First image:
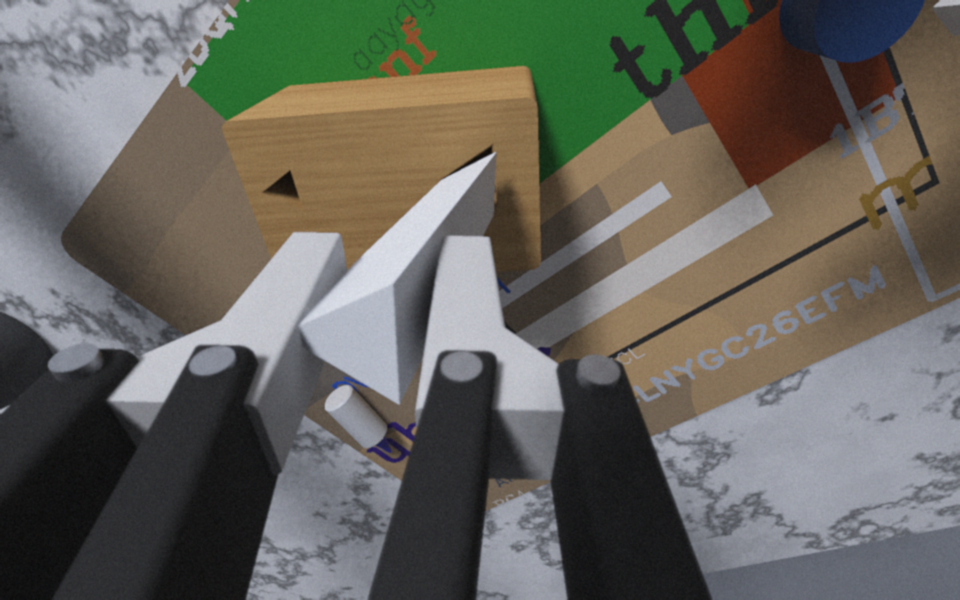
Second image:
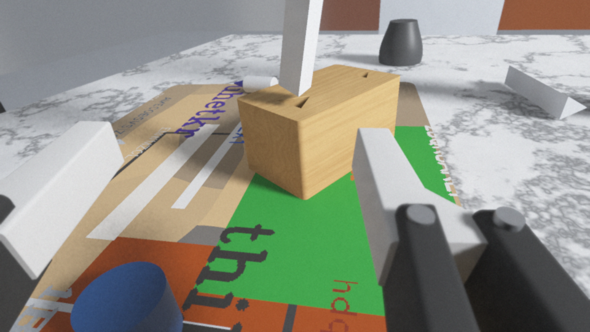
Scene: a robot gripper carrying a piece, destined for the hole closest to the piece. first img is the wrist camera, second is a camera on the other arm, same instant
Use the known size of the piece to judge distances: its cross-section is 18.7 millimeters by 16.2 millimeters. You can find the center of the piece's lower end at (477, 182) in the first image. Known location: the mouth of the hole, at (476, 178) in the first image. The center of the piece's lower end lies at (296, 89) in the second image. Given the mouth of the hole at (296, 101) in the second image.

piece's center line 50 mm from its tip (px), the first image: (434, 239)
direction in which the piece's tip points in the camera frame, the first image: [0.16, -0.44, 0.88]
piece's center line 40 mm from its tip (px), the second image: (304, 10)
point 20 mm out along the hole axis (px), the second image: (293, 65)
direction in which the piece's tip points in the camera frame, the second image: [-0.11, 0.83, 0.55]
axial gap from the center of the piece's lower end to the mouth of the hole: 7.4 mm
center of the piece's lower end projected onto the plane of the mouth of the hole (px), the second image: (296, 102)
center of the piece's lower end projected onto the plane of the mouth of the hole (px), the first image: (478, 173)
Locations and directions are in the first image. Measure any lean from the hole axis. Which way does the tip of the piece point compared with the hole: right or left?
Right
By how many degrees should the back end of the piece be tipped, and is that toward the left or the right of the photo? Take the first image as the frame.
8°, toward the right.
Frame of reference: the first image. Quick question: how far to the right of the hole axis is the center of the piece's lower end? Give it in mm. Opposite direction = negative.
0.3
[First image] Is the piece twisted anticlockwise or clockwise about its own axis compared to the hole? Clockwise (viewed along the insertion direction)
clockwise
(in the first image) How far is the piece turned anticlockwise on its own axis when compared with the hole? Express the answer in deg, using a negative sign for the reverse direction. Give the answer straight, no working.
-6
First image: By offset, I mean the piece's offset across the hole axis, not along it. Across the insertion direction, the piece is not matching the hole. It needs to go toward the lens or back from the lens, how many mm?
Back from the lens, 1.5 mm.
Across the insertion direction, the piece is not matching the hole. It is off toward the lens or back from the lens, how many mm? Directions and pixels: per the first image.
Toward the lens, 1.5 mm.
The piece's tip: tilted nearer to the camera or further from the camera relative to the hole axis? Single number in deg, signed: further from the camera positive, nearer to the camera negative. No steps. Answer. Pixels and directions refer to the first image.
7
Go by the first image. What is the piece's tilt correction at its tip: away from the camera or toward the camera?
The tip needs 7° toward the camera.
